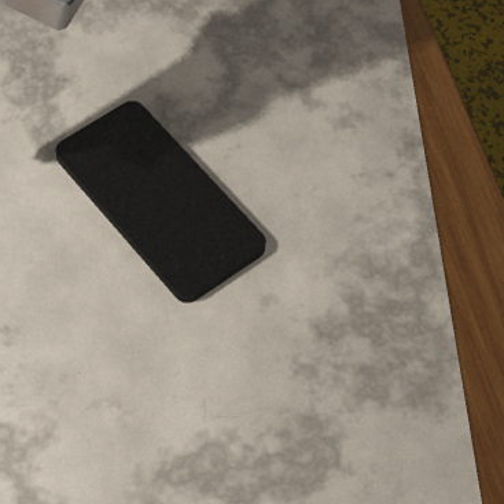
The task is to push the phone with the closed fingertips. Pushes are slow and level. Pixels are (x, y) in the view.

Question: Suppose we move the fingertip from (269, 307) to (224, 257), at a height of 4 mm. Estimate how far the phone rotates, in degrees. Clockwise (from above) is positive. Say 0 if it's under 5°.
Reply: 0
